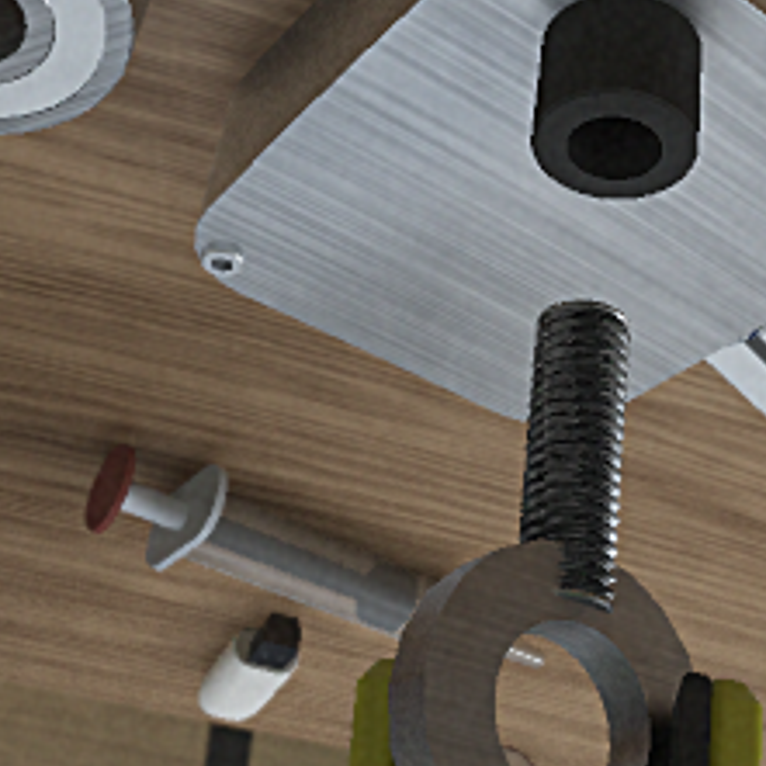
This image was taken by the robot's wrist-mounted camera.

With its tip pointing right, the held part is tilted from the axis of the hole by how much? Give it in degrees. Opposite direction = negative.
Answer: 0
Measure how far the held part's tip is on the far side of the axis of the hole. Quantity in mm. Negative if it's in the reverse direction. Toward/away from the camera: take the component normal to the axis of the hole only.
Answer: 0.1
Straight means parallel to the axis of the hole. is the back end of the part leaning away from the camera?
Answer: yes
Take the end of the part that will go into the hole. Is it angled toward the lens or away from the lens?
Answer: Toward the lens
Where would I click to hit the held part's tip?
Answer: (583, 322)
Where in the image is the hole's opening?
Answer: (614, 148)
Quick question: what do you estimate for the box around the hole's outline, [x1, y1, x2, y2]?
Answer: [566, 116, 662, 179]
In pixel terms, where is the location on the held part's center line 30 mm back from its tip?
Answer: (559, 661)
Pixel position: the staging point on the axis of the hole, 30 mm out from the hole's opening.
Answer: (595, 420)
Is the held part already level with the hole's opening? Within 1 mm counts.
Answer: No
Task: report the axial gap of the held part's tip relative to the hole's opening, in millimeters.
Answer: 20.1 mm
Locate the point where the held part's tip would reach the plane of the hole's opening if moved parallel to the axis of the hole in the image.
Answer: (597, 148)
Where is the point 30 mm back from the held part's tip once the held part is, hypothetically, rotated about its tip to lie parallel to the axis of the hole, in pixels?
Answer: (560, 648)
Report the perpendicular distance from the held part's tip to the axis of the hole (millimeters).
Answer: 1.5 mm
